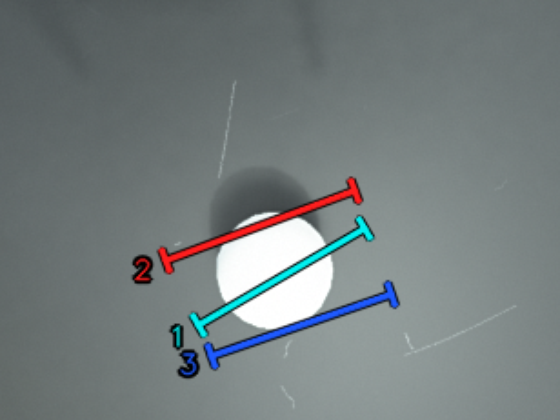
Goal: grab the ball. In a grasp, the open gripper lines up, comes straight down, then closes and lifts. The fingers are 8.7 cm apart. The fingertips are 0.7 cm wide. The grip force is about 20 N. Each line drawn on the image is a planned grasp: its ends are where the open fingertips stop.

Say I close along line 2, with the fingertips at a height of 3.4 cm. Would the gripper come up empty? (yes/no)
yes
